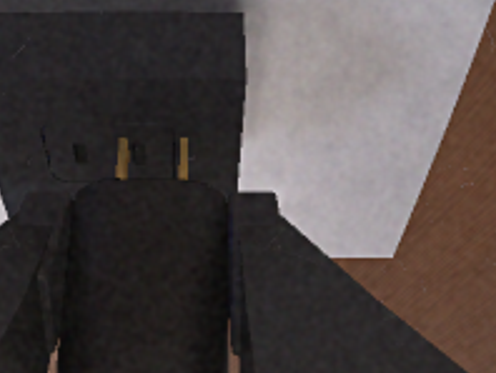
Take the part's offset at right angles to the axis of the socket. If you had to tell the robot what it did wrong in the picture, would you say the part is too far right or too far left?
I'd say it's too far right.
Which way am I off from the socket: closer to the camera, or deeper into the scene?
Closer to the camera.
